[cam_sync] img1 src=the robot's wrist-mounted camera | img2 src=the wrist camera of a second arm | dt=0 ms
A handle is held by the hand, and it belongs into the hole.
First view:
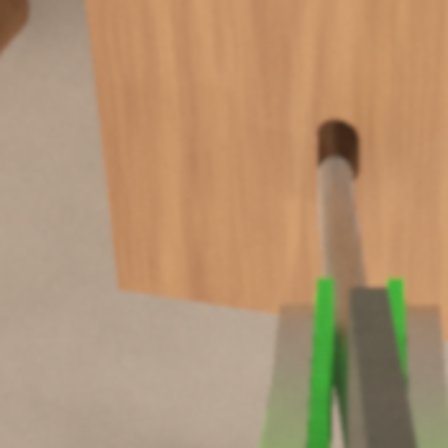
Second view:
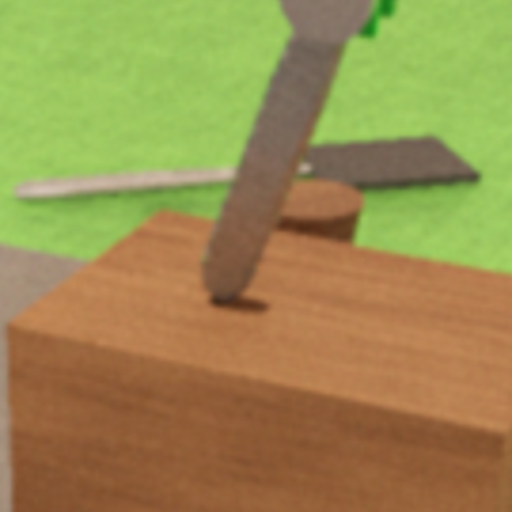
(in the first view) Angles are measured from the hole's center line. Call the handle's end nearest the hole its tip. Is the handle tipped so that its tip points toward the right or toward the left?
Its tip points toward the left.

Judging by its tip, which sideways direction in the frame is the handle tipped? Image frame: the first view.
Left

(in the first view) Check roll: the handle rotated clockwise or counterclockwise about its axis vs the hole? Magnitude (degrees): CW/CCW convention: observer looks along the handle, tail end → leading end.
counterclockwise, 1.7°

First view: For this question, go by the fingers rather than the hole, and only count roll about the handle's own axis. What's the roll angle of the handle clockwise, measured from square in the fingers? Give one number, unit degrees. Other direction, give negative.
-0.4

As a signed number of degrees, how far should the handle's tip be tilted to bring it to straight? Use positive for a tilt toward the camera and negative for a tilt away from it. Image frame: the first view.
+25.4°

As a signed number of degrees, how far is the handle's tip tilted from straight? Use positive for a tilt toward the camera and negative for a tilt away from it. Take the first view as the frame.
-25.4°

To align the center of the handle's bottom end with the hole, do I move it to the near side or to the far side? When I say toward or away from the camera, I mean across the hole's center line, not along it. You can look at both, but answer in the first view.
near side

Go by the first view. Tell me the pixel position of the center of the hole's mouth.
(338, 152)

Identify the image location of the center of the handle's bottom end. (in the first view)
(333, 182)

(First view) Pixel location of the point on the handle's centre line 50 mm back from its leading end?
(351, 351)

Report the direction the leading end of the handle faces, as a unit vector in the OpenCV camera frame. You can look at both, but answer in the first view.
[-0.05, -0.17, 0.98]

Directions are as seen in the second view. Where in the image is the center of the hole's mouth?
(239, 303)

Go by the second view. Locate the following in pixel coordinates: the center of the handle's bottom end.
(218, 291)

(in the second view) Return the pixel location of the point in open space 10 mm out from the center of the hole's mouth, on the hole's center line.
(242, 238)

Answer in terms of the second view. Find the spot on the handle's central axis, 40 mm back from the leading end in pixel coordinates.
(305, 74)

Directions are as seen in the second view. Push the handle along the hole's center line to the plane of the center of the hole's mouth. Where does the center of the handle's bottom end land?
(217, 298)

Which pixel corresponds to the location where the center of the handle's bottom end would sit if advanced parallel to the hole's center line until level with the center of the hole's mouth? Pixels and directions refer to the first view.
(336, 176)

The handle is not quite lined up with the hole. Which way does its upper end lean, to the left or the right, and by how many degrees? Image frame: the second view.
To the right, 14.3°

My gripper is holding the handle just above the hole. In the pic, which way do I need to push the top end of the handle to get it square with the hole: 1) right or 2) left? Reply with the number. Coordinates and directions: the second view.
2
